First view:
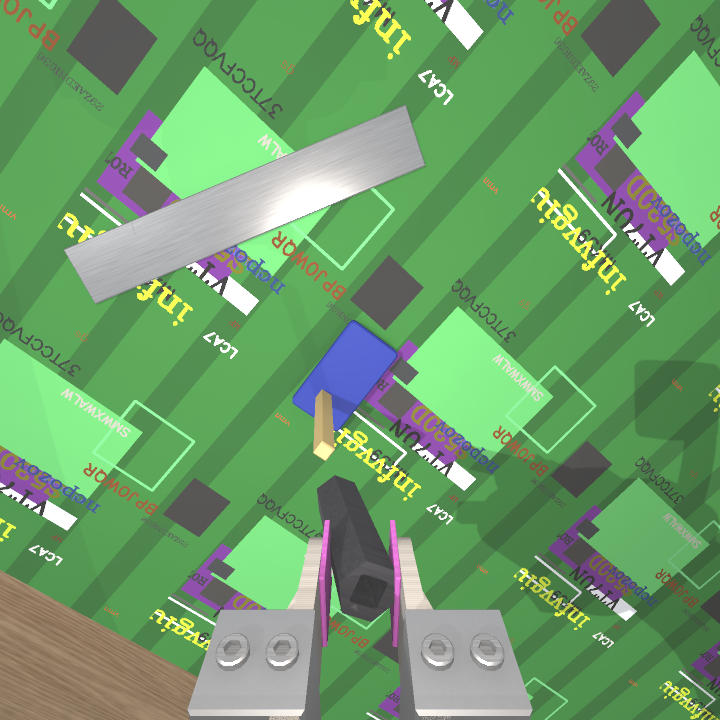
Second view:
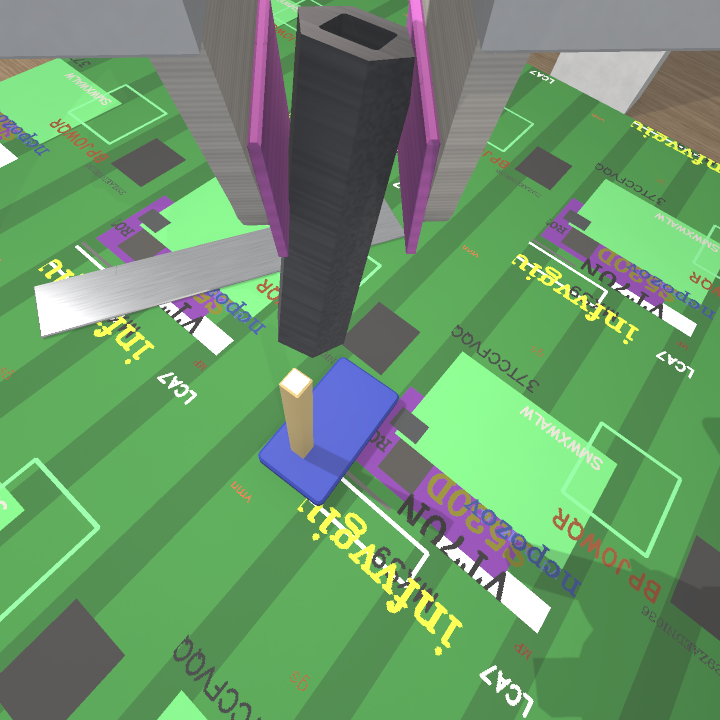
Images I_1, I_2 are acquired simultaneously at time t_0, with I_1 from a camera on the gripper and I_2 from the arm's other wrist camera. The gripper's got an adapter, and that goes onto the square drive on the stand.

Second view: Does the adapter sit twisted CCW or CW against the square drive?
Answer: It sits twisted 11.3° CCW.

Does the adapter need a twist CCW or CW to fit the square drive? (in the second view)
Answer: It needs an 11.3° twist CW.

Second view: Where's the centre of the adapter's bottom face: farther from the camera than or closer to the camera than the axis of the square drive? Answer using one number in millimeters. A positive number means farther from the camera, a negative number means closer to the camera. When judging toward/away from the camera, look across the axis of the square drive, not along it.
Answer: -2

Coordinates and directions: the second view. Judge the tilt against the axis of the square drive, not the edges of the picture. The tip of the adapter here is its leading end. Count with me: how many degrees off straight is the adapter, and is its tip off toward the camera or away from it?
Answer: 7.9 degrees, toward the camera.

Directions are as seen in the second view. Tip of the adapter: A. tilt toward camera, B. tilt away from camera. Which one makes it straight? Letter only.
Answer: B

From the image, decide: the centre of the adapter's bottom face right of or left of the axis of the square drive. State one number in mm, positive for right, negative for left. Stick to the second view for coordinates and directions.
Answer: +4

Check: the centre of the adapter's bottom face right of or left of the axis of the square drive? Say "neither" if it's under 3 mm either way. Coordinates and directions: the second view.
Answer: Right

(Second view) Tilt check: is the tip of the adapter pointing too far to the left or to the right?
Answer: left

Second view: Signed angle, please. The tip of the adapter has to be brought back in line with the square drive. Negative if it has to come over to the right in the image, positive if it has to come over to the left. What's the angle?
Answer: -6.9°

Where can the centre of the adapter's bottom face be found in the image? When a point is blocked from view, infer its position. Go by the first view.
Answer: [336, 495]

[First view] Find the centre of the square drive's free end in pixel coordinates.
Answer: [324, 451]

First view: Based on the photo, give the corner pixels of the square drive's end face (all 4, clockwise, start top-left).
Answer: [322, 443], [333, 450], [325, 460], [314, 453]

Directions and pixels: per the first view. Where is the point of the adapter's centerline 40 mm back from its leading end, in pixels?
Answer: [360, 565]

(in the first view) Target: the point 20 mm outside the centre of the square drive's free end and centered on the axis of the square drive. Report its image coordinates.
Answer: [324, 478]

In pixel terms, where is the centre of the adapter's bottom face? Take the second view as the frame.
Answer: [310, 328]

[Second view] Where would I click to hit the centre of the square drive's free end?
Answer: [295, 381]

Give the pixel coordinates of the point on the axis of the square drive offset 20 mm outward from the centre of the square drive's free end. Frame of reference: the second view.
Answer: [292, 344]

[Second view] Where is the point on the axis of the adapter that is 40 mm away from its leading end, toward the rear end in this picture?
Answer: [343, 125]

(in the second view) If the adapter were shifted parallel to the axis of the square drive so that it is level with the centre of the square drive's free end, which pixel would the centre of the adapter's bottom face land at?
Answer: [311, 386]

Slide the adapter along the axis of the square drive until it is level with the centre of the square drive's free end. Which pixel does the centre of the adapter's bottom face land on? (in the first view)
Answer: [334, 454]
